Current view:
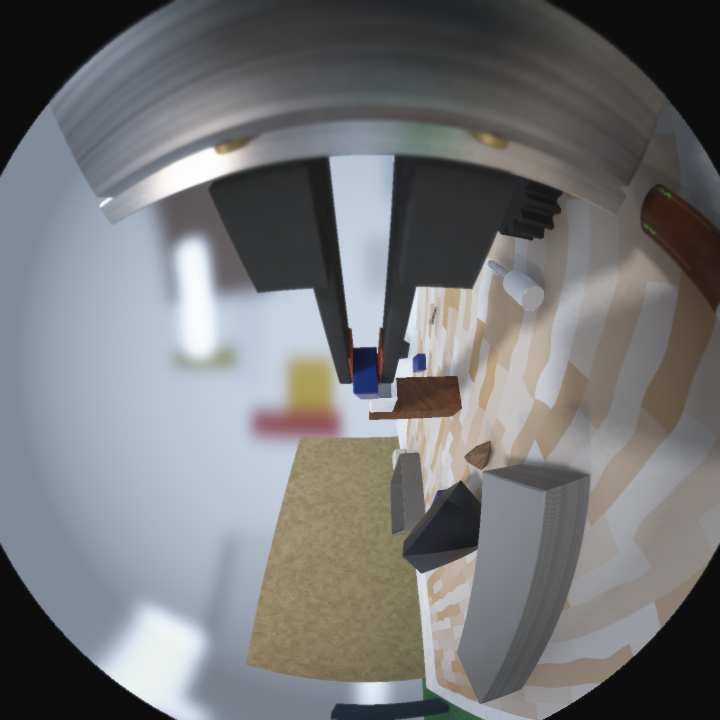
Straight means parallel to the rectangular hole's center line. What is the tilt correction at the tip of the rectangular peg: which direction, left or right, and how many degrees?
Left, 2°
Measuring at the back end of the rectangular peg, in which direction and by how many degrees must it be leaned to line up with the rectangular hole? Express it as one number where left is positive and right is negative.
-2°
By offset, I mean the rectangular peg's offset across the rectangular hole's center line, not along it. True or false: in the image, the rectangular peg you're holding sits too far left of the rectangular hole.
True
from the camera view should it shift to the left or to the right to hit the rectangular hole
to the right
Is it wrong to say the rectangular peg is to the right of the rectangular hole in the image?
Yes
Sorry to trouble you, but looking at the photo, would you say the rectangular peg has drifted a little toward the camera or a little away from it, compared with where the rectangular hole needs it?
toward
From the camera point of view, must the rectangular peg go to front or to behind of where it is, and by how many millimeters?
To behind, 8.5 mm
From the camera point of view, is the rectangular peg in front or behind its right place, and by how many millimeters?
In front, 8.5 mm
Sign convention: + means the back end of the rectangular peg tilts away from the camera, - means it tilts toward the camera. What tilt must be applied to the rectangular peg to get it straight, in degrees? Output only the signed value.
+13
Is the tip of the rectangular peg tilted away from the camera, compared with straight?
Yes
